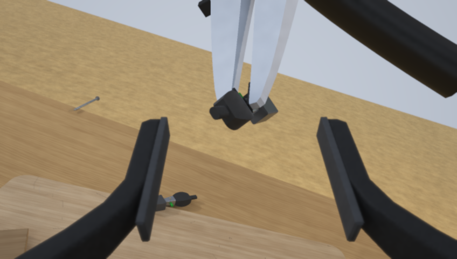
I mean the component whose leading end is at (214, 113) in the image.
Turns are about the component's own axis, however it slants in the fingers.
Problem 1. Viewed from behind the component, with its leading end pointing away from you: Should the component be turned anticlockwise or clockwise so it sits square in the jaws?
Anticlockwise
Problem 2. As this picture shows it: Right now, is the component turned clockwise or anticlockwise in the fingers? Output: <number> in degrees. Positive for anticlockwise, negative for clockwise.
19
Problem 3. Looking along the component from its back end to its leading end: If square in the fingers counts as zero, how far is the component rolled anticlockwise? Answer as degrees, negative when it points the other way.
-19
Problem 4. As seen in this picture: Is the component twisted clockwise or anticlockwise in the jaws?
Anticlockwise
